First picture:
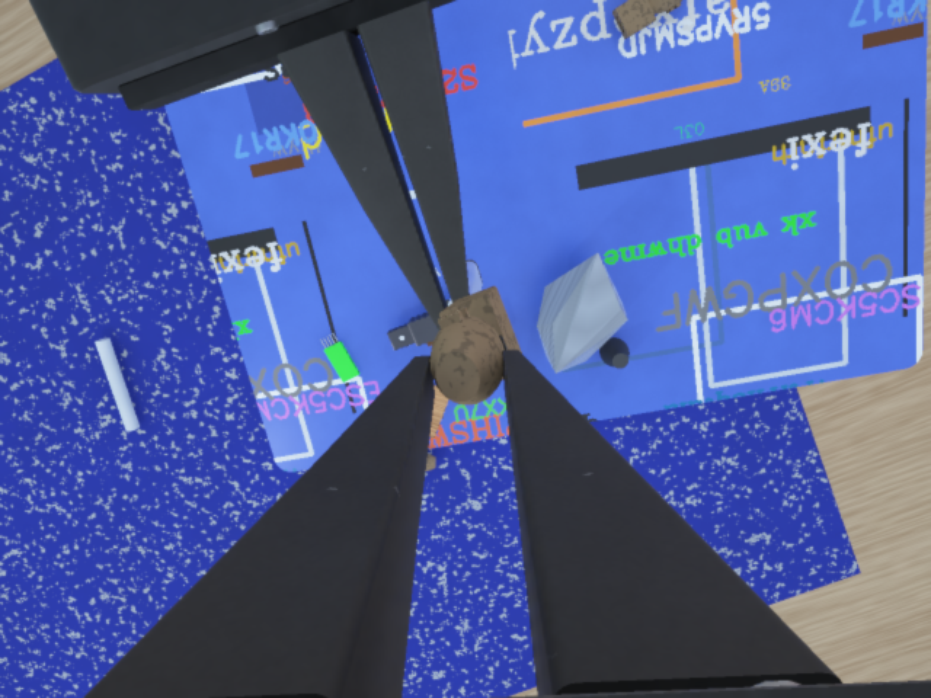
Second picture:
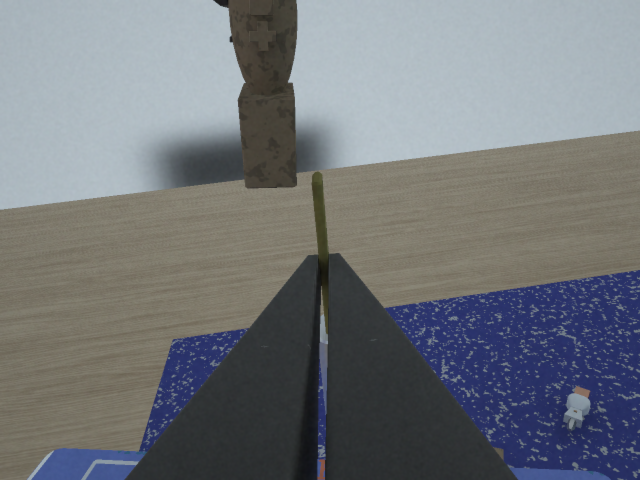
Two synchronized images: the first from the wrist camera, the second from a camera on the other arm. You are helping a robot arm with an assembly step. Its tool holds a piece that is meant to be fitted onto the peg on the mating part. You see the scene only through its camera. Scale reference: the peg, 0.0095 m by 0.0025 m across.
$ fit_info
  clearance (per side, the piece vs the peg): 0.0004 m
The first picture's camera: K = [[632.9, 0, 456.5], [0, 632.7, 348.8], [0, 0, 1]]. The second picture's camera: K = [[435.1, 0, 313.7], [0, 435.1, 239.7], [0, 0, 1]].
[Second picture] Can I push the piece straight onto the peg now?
Not yet. Tilt the piece's back end 4.7° left and 4.6° away from the camera, pivoting on its leading end. Turn it 4.8° clockwise, as seen from its back end. Move the piece 10.5 mm right and 4.4 mm away from the camera. Then push it straight on.
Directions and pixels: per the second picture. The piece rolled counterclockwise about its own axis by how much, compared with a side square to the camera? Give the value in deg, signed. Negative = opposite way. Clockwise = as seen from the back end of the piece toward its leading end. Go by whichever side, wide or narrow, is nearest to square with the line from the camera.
-1.9
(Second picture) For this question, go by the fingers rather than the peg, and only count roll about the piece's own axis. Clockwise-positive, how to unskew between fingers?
+17.5°
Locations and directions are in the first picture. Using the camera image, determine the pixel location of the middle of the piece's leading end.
(487, 328)
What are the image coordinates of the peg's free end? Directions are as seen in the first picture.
(454, 357)
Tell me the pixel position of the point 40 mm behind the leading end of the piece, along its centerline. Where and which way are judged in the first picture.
(462, 368)
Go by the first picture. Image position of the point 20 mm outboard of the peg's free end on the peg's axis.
(449, 381)
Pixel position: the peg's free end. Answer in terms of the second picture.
(316, 176)
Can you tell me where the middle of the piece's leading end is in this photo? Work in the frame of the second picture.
(271, 172)
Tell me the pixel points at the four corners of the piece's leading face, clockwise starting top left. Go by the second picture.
(249, 160), (294, 158), (297, 187), (244, 189)
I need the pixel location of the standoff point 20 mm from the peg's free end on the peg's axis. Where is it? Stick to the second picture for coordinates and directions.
(309, 91)
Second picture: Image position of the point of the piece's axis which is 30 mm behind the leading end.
(264, 28)
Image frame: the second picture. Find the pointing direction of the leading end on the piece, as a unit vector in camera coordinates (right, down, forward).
[0.00, 0.86, 0.50]
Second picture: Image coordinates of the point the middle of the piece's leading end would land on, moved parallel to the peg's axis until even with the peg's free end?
(273, 187)
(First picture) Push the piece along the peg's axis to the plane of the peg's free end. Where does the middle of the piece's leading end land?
(488, 325)
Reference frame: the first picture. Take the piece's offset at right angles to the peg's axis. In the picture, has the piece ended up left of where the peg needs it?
No
